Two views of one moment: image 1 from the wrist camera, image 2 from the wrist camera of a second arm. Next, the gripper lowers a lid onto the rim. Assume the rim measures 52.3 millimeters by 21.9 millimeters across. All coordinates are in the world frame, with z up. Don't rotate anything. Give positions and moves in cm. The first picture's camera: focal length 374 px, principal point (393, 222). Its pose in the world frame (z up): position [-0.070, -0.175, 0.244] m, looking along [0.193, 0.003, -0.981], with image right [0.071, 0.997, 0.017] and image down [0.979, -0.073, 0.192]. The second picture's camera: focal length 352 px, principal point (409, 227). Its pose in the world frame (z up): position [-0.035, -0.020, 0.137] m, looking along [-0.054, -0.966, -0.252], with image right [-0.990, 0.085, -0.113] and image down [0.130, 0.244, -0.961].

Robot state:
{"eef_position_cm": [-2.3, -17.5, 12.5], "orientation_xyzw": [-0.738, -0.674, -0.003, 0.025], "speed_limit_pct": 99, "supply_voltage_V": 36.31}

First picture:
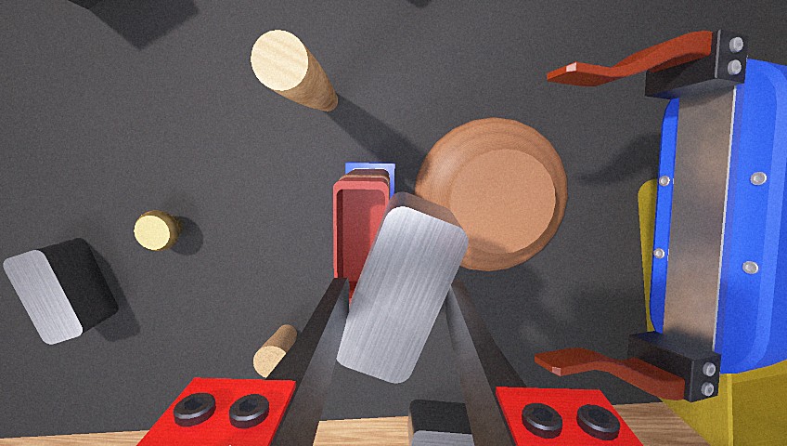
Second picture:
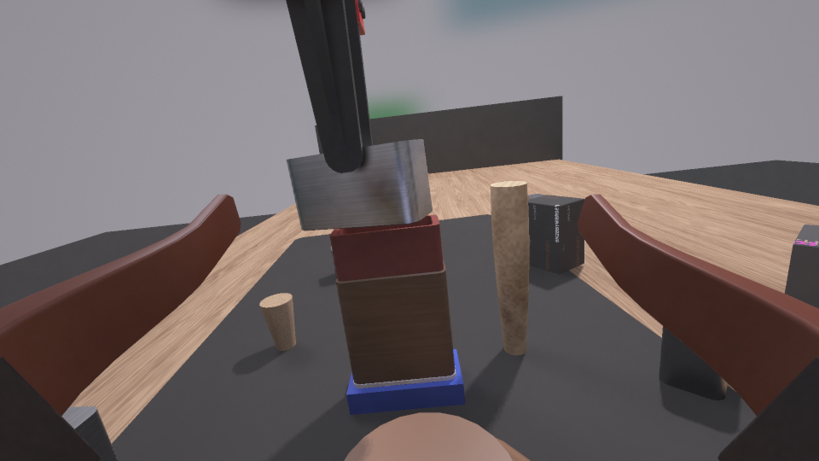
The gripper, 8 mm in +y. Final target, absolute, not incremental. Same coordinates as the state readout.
[-2.3, -16.7, 12.5]
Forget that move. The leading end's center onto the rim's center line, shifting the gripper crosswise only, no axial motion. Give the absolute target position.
[-3.1, -19.0, 12.5]
